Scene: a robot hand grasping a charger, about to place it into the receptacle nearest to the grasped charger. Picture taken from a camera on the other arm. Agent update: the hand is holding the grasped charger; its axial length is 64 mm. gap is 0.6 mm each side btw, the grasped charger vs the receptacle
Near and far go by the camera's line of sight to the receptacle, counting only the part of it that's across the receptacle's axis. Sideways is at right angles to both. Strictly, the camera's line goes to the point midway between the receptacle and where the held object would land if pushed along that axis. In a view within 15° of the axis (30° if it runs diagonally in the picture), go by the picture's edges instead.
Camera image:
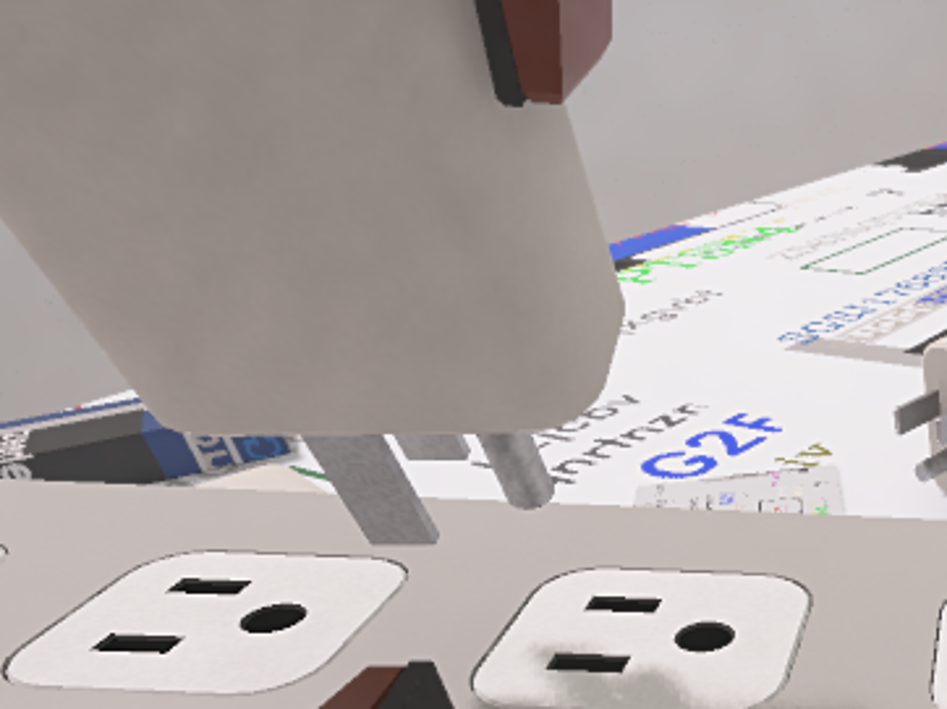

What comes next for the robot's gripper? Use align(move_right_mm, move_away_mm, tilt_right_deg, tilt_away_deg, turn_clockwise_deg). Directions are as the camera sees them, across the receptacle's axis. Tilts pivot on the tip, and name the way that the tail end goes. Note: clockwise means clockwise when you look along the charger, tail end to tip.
align(14.3, -6.5, 8, 16, 3)
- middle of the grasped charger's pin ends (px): (475, 498)
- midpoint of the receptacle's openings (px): (652, 634)
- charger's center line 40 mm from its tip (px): (250, 60)
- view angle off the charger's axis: 53°
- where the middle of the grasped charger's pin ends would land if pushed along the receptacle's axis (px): (512, 628)
